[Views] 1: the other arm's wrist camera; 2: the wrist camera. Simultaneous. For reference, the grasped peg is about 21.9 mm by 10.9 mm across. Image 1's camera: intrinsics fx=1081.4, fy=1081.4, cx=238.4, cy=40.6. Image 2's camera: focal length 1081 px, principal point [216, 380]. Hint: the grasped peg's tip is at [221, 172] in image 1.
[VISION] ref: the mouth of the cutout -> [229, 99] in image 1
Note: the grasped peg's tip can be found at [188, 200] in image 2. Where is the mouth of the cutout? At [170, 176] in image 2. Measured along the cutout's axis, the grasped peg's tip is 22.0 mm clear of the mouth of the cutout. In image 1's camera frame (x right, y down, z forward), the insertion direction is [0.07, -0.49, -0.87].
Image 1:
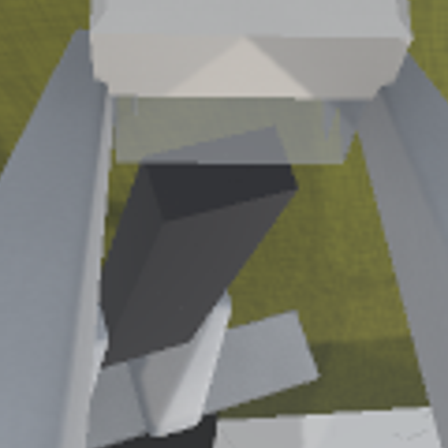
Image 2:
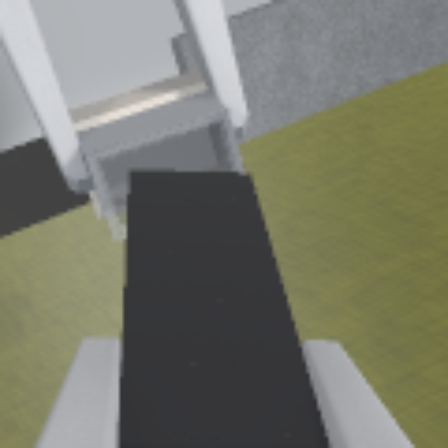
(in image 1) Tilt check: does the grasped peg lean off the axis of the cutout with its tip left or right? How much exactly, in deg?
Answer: right, 8°

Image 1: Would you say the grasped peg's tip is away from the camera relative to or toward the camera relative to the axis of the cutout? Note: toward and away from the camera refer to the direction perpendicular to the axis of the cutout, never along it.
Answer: toward

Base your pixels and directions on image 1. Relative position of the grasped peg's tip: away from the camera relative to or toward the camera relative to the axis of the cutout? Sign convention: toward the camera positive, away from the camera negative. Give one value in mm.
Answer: 1.3

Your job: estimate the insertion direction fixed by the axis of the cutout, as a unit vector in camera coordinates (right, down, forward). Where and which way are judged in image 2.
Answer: [-0.20, -0.42, 0.88]

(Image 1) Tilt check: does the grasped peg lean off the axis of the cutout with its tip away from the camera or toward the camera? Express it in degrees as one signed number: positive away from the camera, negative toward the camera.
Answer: 1

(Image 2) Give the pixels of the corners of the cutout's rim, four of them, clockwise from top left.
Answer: [100, 163], [220, 124], [237, 189], [121, 228]

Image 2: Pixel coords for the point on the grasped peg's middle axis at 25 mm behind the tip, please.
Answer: [194, 249]

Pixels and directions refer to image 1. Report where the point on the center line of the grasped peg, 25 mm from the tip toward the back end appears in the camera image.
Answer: [192, 228]

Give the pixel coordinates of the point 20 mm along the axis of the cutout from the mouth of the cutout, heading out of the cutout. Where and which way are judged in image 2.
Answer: [188, 204]

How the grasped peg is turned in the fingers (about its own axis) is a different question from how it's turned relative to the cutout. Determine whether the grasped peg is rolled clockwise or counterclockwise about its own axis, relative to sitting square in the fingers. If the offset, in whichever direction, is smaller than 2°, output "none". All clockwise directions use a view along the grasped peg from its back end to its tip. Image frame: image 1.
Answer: none

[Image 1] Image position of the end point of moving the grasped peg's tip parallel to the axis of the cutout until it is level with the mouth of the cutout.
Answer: [230, 108]

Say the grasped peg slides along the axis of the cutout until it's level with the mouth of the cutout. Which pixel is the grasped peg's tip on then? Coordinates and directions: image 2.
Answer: [169, 169]

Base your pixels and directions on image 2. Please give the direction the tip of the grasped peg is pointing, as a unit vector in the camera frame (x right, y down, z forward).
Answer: [-0.06, -0.47, 0.88]

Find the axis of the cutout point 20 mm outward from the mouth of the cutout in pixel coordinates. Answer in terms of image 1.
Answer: [220, 158]

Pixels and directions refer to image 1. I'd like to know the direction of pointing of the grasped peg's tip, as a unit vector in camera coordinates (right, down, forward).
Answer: [0.22, -0.49, -0.85]

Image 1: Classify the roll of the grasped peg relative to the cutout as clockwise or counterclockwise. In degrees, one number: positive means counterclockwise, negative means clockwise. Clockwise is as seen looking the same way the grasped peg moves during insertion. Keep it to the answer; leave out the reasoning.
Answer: -18

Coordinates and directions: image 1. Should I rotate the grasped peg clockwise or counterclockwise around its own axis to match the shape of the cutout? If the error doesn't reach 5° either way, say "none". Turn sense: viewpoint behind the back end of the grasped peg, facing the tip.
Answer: counterclockwise
